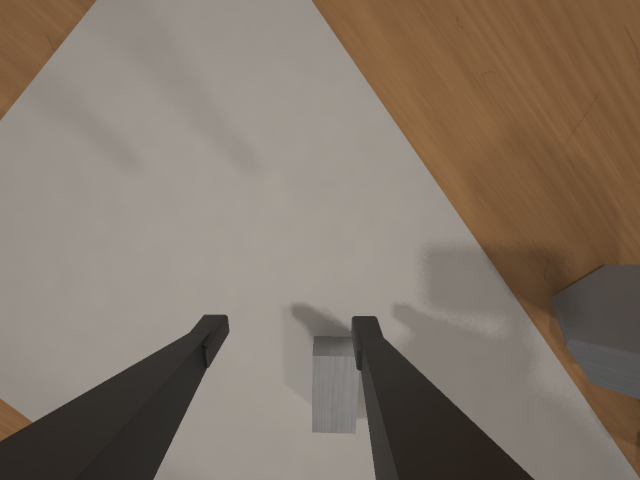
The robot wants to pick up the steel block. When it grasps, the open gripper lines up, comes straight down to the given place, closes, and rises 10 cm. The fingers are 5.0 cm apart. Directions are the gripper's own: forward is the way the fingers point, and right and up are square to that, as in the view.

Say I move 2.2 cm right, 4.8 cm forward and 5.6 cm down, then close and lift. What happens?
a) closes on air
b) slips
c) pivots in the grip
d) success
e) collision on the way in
d
